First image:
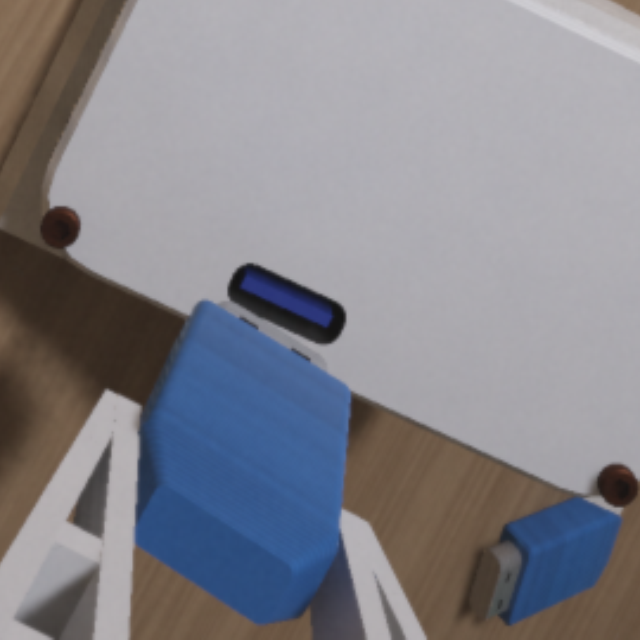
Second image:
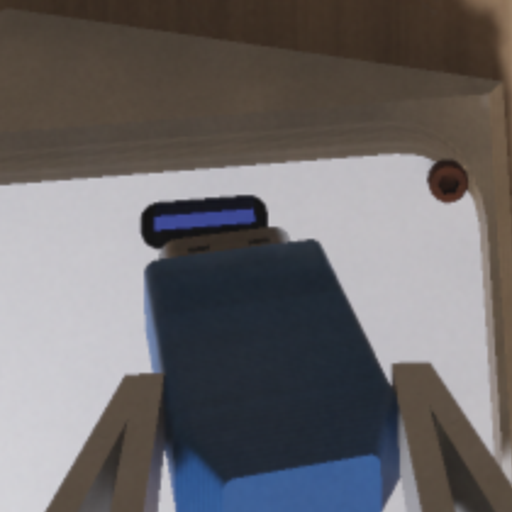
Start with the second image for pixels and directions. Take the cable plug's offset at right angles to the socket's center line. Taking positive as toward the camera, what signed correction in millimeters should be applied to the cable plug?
-2.0 mm
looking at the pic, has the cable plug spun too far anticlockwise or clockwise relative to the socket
clockwise
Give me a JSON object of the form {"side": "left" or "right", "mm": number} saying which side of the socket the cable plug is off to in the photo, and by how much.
{"side": "right", "mm": 3.2}
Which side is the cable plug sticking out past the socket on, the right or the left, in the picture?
right
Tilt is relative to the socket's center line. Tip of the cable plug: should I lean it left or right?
Right.
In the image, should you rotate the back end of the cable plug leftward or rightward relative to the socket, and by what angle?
Leftward, 11°
